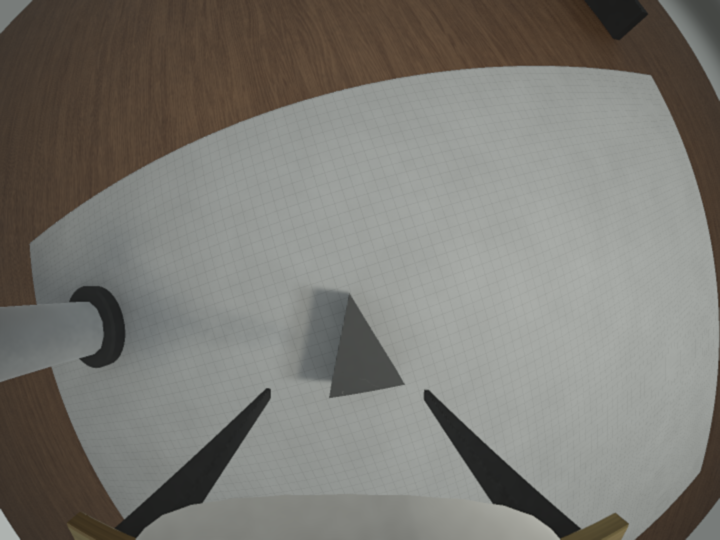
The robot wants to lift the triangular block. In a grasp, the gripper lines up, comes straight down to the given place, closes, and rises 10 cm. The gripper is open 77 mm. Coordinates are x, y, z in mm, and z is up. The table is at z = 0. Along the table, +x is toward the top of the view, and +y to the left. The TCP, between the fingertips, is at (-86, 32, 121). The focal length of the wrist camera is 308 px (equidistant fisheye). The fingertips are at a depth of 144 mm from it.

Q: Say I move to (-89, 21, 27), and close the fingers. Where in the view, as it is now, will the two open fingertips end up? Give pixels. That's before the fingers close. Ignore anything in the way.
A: (311, 356) and (408, 357)

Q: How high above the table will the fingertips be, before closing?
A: 27 mm

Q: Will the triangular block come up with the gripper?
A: Yes.

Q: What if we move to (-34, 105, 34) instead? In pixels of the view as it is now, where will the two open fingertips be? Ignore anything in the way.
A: (209, 286) and (301, 288)

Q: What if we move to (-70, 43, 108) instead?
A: (255, 356) and (398, 359)
